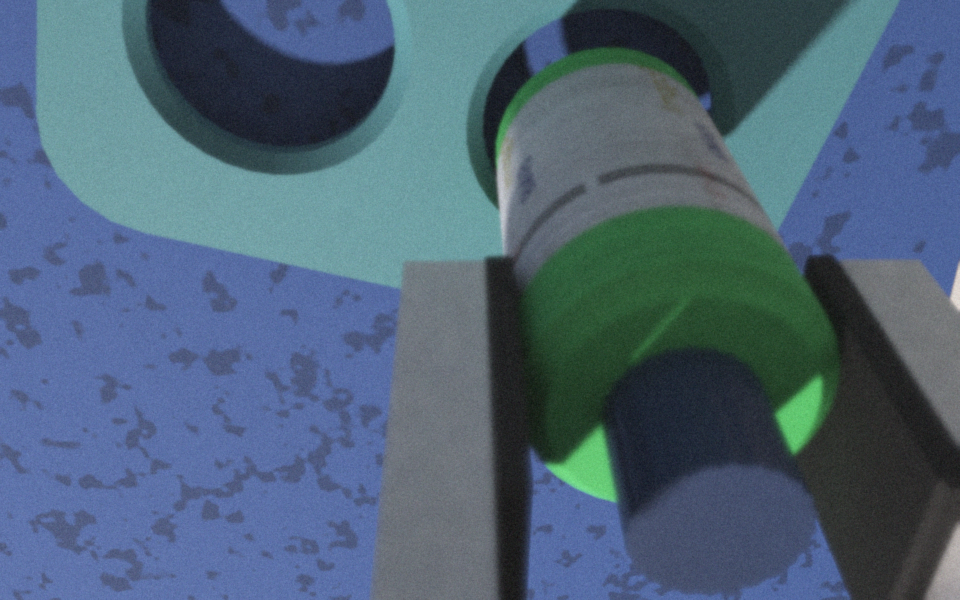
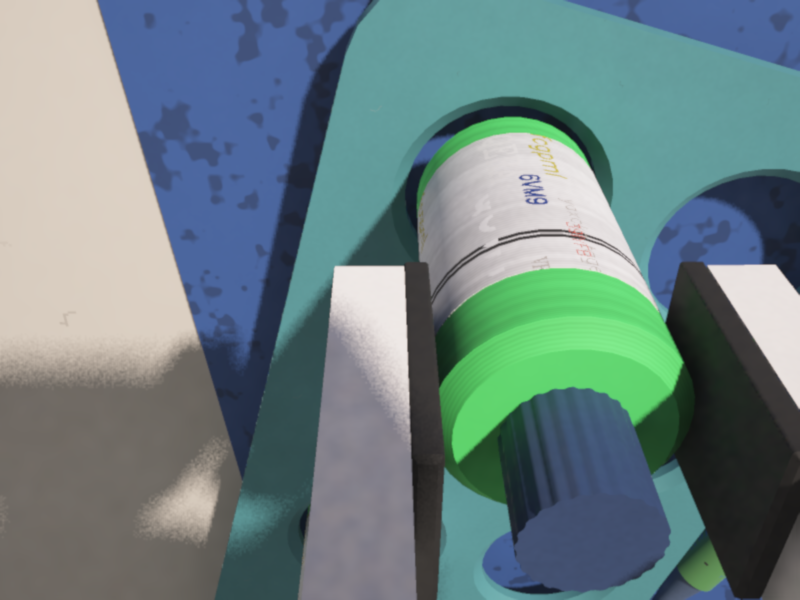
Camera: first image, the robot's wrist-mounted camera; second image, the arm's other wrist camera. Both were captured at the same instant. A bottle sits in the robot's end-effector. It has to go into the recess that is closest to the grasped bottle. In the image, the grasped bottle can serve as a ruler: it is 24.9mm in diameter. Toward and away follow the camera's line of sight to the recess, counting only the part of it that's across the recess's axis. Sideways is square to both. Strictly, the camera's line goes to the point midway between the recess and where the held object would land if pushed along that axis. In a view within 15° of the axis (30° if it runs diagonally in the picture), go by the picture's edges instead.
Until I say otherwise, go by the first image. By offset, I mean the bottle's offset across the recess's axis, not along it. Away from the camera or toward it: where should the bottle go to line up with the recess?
Toward it
